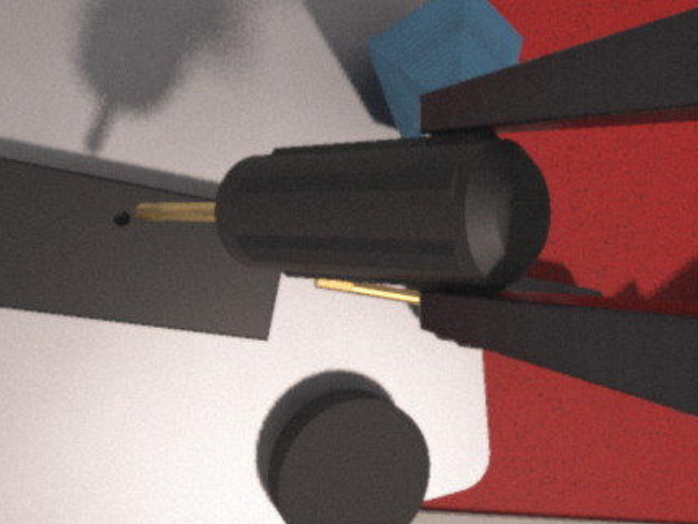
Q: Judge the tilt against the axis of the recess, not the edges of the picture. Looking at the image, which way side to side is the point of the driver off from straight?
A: Left
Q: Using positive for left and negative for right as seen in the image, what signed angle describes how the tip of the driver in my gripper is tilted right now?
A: 28°
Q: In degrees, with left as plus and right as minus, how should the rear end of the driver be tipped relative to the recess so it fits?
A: +28°
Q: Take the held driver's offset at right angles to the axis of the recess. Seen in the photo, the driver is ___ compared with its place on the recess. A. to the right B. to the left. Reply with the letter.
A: A
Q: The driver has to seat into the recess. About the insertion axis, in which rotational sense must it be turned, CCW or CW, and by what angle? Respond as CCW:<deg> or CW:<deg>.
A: CW:11
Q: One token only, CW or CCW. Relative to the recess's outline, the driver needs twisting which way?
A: CW
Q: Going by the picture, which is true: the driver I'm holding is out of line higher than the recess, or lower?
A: higher
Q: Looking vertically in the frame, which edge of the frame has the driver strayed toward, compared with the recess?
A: The top edge
